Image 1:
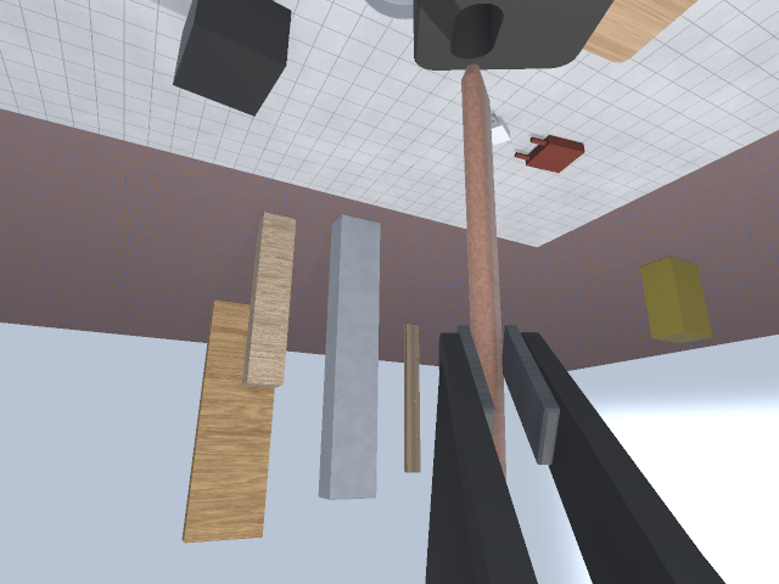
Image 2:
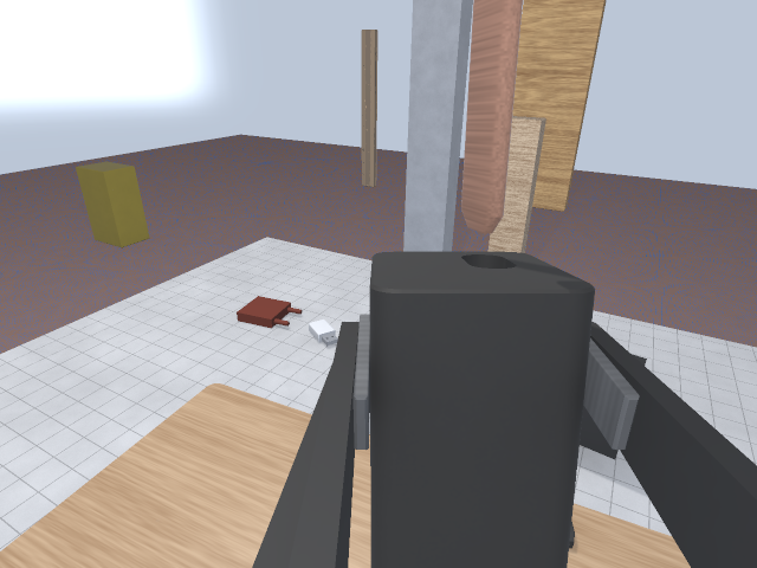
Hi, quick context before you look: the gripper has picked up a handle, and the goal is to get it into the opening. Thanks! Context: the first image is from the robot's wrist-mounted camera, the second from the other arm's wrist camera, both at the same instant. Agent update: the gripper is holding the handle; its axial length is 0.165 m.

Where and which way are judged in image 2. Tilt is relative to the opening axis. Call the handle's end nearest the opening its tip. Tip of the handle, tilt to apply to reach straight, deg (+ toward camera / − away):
6.4°
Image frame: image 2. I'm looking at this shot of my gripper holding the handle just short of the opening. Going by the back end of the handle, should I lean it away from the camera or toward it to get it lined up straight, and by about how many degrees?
Away from the camera, 6.4°
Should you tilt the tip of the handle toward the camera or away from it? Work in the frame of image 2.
toward
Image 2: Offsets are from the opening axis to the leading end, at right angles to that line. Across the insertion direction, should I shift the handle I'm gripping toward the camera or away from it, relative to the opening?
I should shift it toward the camera.
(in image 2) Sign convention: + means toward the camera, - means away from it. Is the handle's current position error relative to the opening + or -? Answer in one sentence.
The error is -.
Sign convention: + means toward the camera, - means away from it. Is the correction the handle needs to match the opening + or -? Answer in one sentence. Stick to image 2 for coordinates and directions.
The correction is +.
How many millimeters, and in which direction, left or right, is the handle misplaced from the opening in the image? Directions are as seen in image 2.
1.9 mm, left
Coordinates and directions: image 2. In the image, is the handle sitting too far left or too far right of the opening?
Left
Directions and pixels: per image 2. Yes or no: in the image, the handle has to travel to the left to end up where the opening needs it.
No
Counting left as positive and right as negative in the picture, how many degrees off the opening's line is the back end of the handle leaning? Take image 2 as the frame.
-1.6°
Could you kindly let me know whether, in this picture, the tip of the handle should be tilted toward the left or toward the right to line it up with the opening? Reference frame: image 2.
The tip should be tilted toward the right.
